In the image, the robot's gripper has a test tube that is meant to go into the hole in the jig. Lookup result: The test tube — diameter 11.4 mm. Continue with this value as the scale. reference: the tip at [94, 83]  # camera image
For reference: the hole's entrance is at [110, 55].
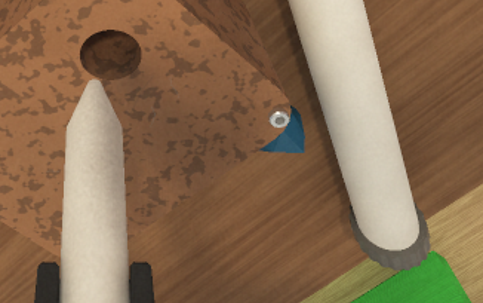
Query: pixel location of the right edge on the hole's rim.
[141, 54]
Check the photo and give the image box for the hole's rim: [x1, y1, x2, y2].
[79, 30, 141, 79]
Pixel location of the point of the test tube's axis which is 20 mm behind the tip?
[94, 181]
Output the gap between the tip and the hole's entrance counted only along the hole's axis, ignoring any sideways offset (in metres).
0.008 m
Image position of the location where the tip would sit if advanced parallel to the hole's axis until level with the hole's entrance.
[94, 58]
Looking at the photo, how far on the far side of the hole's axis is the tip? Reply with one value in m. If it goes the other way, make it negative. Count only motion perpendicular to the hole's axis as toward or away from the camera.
+0.001
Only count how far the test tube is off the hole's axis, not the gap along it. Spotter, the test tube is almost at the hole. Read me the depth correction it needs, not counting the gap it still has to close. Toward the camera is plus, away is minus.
+1 mm
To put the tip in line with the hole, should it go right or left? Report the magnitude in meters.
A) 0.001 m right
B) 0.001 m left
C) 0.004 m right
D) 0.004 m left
C
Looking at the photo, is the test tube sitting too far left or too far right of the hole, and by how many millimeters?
Too far left, 4 mm
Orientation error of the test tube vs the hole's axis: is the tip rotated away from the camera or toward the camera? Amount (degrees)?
Toward, 15 deg
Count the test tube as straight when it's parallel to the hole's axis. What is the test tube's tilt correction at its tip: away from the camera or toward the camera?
The tip needs 15° away from the camera.
